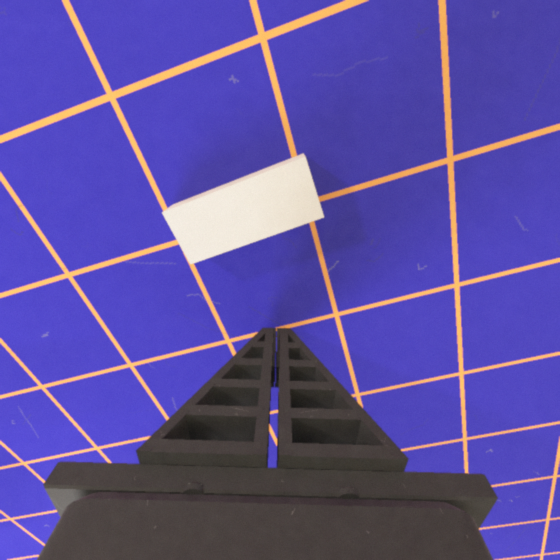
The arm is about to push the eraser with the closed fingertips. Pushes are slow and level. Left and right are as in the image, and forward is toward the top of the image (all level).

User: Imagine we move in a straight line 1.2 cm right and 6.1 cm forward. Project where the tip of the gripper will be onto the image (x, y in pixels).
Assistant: (311, 193)

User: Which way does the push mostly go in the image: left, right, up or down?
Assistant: up

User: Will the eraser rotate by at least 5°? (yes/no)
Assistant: yes

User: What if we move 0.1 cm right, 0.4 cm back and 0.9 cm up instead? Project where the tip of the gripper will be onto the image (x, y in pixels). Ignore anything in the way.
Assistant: (278, 359)

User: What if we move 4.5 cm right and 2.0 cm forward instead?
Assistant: (388, 298)

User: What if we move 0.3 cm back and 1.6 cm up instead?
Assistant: (275, 368)
